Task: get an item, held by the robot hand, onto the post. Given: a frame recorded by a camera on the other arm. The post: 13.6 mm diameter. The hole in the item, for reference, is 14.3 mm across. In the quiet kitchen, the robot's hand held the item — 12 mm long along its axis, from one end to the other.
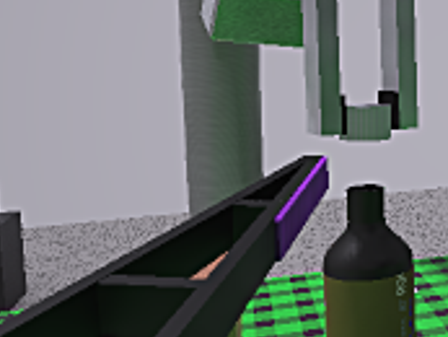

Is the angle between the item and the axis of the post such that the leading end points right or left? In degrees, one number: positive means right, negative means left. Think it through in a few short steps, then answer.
Leading end at [364, 138]
10 mm back along its center line: [364, 111]
If it were straight, that would be at [363, 111]
The difference has a component of 1.1 px right
At about 2.78 px/mm, that's 1.1 / 2.78 = 0.4 mm
Its tail end leans asin(0.4 / 10) = 2° that way, so its leading end points left
So: -2
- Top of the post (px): [365, 187]
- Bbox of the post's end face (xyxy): [346, 184, 383, 191]
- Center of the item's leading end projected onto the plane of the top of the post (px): [367, 186]
